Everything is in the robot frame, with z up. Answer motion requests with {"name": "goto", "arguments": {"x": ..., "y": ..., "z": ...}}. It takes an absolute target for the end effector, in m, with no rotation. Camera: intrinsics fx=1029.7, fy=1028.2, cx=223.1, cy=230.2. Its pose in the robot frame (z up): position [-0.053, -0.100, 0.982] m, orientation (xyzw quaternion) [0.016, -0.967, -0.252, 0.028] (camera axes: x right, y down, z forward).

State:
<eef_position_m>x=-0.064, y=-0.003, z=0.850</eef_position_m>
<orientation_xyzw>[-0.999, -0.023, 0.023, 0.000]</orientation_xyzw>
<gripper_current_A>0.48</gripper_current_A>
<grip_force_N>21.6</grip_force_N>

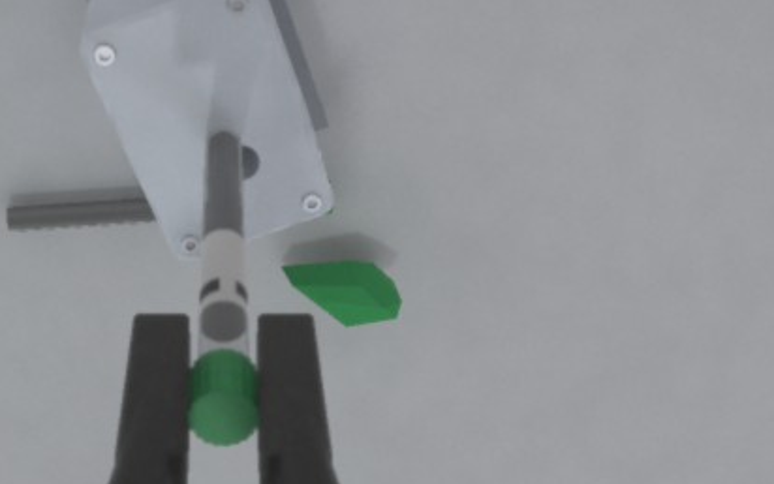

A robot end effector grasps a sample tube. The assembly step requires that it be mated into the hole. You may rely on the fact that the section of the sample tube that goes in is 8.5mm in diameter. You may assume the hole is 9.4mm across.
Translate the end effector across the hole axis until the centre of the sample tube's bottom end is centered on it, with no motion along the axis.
{"name": "goto", "arguments": {"x": -0.068, "y": 0.003, "z": 0.850}}
